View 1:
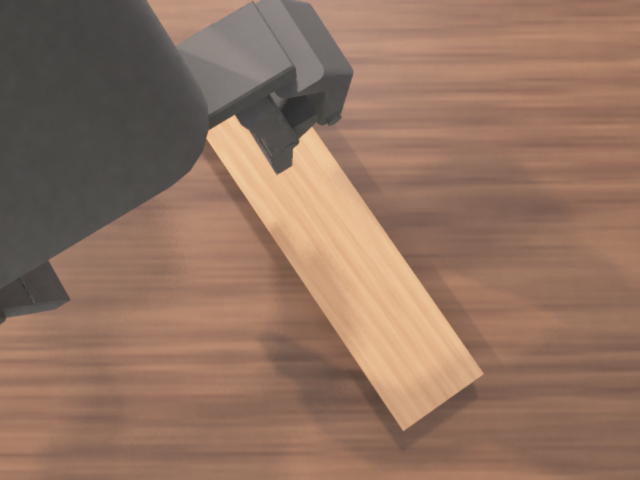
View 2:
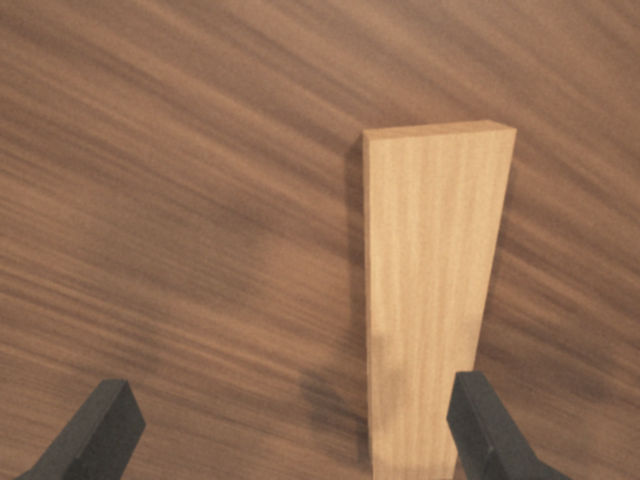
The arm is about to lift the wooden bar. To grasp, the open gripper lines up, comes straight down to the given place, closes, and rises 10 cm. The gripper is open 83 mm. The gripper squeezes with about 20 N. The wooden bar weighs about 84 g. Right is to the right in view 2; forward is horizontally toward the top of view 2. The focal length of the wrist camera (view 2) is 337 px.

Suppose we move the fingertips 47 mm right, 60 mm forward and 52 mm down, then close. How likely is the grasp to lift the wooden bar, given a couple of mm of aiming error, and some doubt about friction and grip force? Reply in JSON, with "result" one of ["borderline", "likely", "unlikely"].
{"result": "likely"}
